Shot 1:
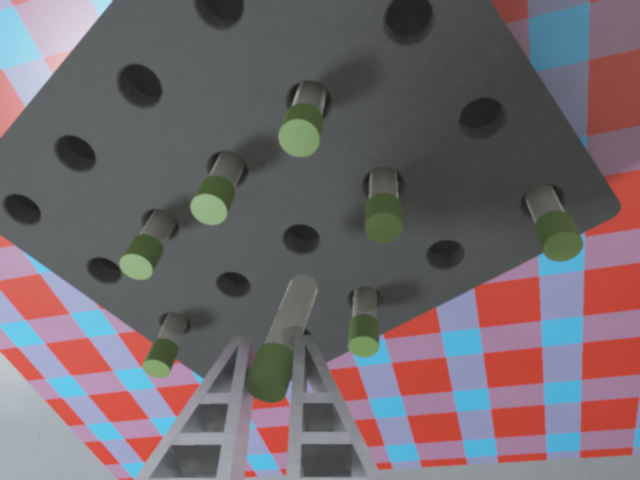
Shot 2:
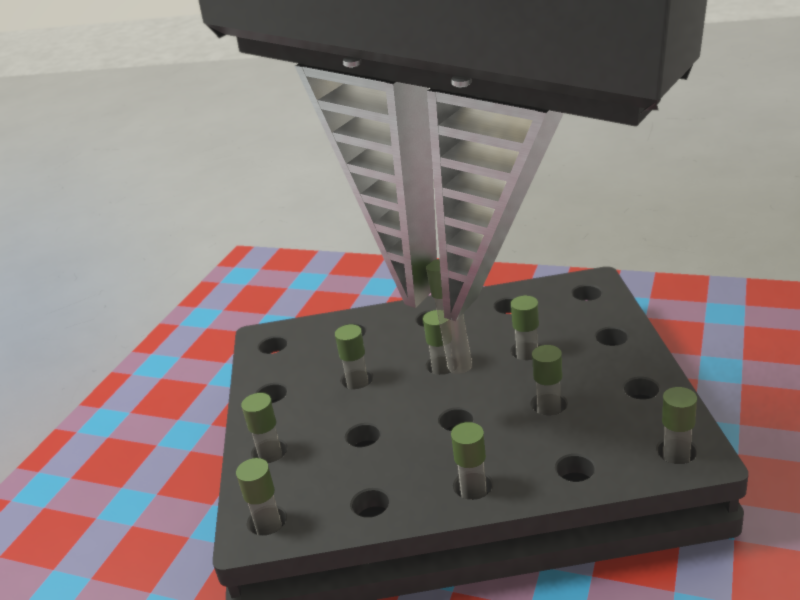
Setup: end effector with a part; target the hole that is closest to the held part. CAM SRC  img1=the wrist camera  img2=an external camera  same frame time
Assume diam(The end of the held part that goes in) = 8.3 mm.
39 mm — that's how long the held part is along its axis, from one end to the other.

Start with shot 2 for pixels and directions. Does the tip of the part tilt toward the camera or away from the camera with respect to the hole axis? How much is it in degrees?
Toward, 6.3°
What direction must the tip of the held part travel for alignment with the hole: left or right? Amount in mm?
Left, 3.5 mm
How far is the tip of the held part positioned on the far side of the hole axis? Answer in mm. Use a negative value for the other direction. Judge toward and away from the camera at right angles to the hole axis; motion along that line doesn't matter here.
-1.2
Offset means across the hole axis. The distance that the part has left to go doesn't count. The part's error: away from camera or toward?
Toward the camera.
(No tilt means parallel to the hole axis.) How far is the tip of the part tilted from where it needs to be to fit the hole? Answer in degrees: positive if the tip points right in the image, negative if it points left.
+3.6°
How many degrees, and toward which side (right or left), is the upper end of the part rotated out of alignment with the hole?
3.6° to the left
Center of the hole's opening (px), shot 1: (301, 240)
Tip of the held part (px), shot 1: (304, 284)
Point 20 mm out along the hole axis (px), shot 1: (293, 280)
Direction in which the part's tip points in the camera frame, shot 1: [0.21, -0.55, 0.81]
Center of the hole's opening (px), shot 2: (456, 419)
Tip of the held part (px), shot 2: (460, 368)
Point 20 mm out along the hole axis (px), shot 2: (450, 373)
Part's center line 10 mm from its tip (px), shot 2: (455, 342)
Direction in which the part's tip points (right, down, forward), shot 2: [0.19, 0.89, 0.42]
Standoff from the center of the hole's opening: 22.9 mm
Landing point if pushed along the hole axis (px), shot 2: (466, 420)
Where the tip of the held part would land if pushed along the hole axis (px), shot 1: (312, 238)
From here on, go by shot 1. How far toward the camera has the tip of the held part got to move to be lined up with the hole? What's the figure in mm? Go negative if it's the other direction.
-1.7
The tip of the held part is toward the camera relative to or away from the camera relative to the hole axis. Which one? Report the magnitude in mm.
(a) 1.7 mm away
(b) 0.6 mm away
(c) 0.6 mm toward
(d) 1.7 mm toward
d
